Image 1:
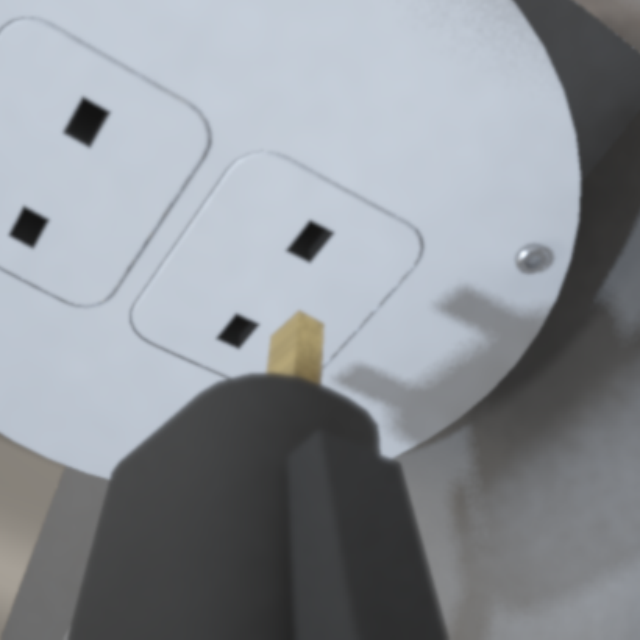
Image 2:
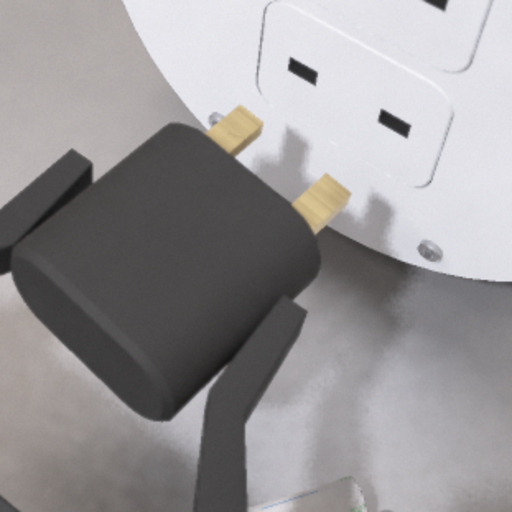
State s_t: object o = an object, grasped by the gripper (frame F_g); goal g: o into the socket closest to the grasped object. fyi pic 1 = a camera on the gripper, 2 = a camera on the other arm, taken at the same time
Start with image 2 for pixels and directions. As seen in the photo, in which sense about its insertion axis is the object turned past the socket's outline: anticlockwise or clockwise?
clockwise

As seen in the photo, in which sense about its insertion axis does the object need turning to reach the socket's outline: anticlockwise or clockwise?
anticlockwise

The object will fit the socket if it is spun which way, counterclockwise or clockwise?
counterclockwise

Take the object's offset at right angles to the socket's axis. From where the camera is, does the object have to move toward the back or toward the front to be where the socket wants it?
back

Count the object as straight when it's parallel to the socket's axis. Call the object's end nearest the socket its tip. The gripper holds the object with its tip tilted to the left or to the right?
The tip is tilted to the right.

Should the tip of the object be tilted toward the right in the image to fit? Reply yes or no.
no
